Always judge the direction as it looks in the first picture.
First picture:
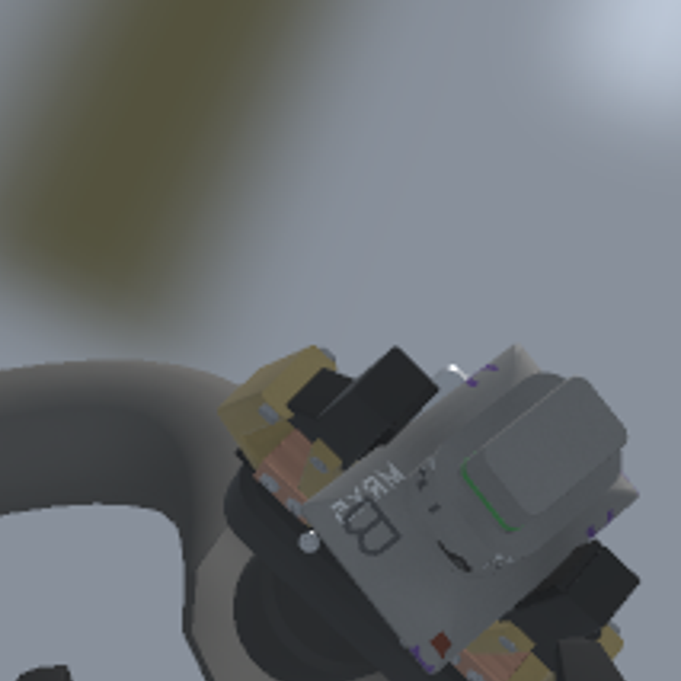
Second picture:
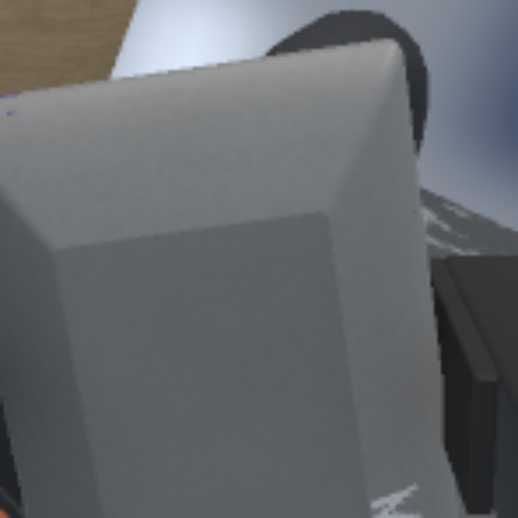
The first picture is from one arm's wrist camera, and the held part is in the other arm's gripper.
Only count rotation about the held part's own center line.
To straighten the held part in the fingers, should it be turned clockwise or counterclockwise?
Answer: Counterclockwise
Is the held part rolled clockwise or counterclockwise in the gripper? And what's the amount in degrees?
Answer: Clockwise, 9 deg
